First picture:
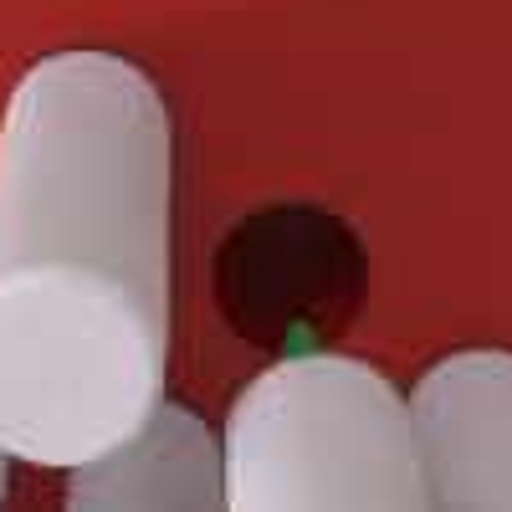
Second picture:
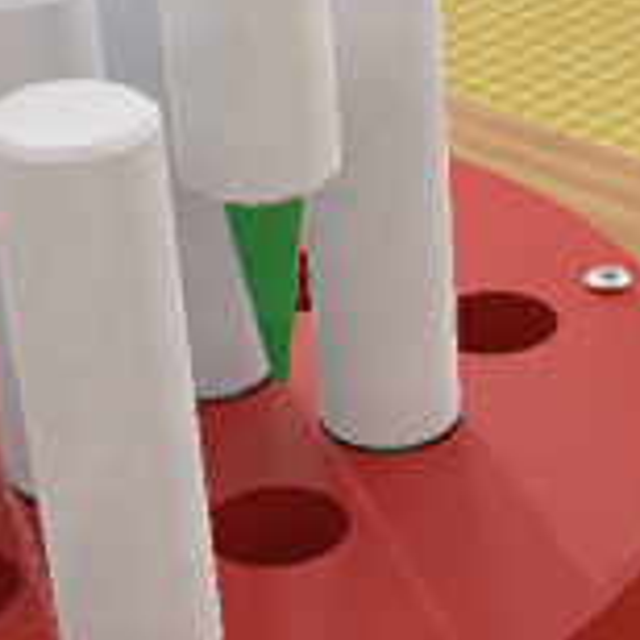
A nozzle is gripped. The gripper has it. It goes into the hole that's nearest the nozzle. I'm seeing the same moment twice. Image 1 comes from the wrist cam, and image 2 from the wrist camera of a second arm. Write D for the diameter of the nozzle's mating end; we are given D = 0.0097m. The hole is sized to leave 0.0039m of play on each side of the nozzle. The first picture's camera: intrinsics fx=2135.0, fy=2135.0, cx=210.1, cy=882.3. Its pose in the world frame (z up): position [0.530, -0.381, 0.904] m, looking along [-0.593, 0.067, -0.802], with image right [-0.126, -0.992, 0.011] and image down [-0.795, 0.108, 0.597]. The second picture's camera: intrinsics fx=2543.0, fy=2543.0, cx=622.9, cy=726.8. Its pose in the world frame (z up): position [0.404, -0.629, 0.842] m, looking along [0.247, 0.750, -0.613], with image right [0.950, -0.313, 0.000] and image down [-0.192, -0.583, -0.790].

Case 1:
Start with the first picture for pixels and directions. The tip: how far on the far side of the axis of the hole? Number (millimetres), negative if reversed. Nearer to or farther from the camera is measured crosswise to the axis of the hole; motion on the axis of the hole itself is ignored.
-2

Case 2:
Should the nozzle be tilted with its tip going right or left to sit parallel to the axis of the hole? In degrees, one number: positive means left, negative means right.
-1.1

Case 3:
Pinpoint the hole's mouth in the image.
[290, 281]

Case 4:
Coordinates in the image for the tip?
[299, 330]

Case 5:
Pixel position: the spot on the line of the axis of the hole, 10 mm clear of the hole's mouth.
[294, 316]

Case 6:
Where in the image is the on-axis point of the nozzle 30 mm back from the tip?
[320, 462]

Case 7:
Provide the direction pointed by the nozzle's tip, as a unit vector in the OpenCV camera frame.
[-0.03, -0.60, 0.80]

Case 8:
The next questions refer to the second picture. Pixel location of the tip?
[281, 378]

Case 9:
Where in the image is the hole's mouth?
[275, 525]

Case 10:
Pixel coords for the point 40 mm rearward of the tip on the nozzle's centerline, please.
[247, 39]

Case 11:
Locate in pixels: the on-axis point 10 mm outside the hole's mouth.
[268, 452]

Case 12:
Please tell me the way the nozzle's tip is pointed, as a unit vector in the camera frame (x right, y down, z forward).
[0.00, 0.78, 0.63]

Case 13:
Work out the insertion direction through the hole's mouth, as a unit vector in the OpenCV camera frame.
[0.00, 0.79, 0.61]

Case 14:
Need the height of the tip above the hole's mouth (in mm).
19 mm

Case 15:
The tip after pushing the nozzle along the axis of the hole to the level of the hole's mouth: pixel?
[294, 524]

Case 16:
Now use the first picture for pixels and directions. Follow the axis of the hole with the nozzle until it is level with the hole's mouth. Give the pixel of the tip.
[291, 260]
